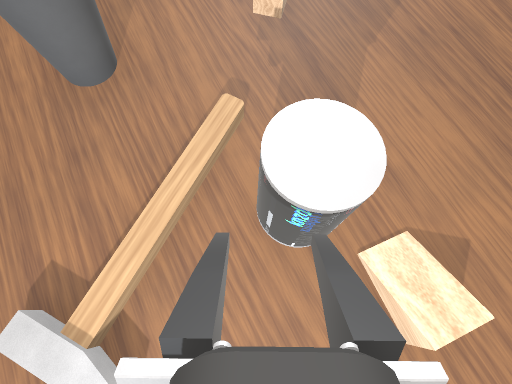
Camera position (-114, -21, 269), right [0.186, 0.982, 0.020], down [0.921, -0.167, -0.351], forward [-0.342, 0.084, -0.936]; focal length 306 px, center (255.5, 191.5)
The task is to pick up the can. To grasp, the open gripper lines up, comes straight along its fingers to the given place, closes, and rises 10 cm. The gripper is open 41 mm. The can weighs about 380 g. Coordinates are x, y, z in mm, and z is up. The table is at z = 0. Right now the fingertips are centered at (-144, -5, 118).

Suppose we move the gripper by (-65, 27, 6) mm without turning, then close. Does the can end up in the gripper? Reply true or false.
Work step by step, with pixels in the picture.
Open fingertips: (258, 113) and (331, 115)
Their height above the table: 124 mm
Way in: clear.
Between the pads: nothing. They close 15 mm to the side of it.
Answer: false

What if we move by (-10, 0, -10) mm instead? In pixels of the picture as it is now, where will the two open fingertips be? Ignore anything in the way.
(227, 222) and (303, 223)

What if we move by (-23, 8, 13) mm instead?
(236, 183) and (320, 185)

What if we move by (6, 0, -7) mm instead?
(232, 251) and (312, 253)

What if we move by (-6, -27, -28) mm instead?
(184, 246) and (254, 247)

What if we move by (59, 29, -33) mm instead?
(303, 346) and (378, 347)

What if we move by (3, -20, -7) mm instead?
(192, 252) and (272, 253)

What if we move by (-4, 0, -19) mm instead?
(230, 237) and (303, 238)
